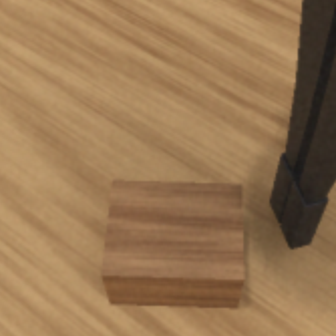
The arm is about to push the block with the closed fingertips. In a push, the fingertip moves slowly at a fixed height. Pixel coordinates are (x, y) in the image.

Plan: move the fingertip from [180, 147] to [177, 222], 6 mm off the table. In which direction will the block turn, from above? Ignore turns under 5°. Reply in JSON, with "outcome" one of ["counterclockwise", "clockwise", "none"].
{"outcome": "none"}
